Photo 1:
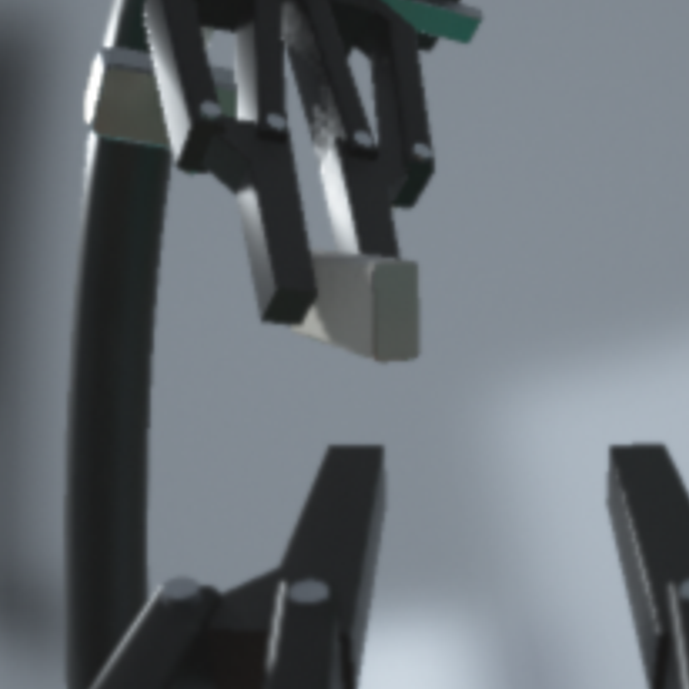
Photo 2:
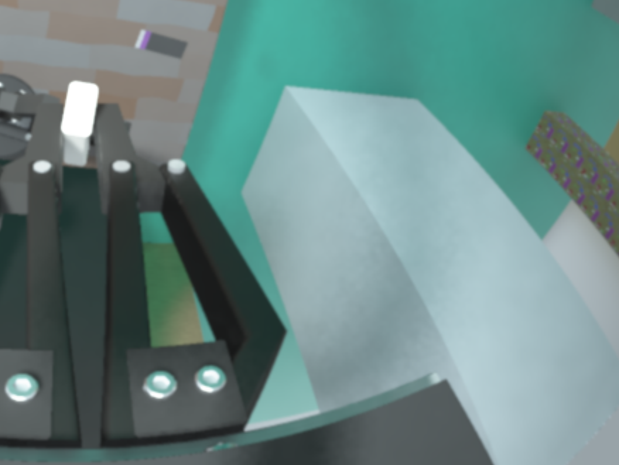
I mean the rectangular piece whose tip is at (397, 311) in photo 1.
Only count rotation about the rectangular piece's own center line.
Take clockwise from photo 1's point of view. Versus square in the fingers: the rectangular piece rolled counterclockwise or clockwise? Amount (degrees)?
Counterclockwise, 10°

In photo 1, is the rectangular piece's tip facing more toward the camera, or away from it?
Toward
